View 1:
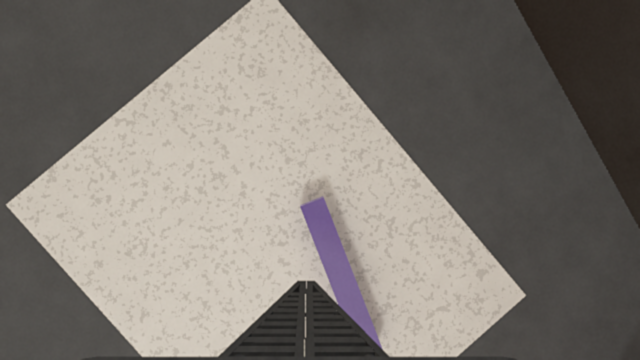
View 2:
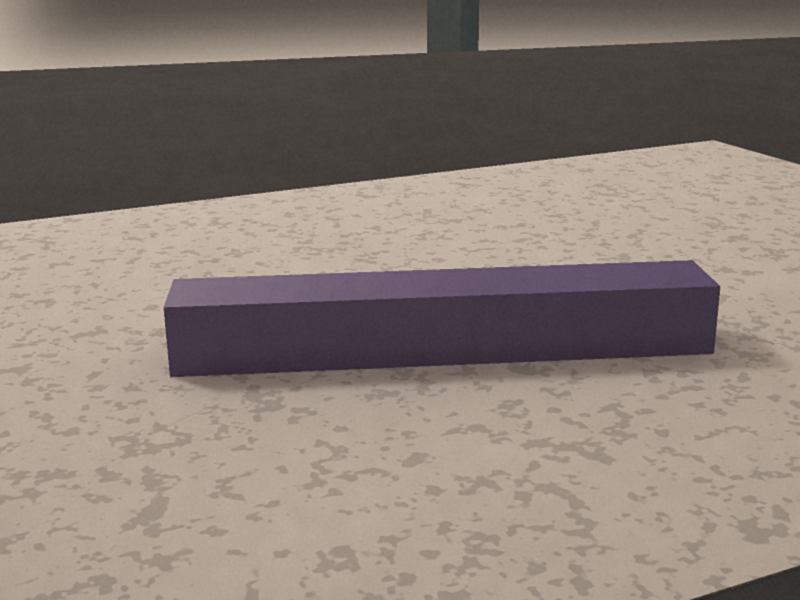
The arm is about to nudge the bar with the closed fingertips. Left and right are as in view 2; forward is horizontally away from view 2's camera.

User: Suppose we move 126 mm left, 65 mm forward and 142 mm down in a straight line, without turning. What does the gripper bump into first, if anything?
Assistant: Nothing
